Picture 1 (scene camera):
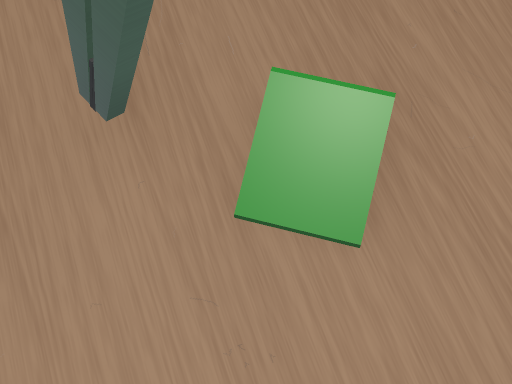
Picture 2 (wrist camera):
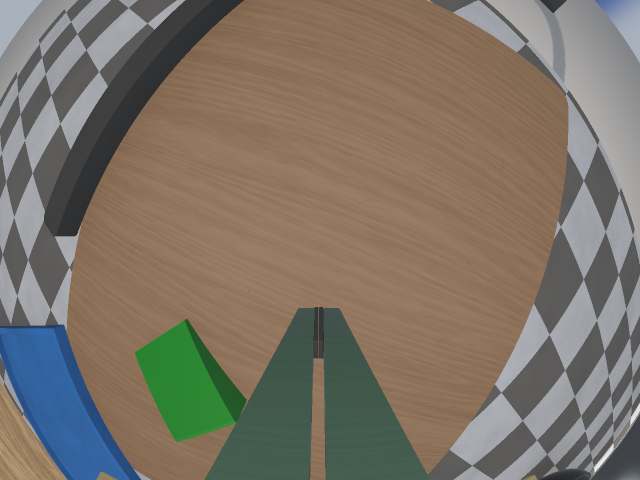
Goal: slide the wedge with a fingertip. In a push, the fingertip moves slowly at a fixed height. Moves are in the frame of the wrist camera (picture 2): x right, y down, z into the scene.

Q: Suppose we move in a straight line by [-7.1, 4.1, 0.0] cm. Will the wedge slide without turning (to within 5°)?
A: No.
